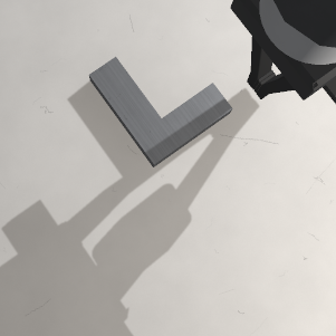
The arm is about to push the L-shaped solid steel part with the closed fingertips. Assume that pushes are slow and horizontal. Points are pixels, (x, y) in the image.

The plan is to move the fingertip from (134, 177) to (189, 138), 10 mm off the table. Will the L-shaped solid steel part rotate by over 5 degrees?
Yes

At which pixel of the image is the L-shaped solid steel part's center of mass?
(156, 113)

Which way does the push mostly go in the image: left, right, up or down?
right
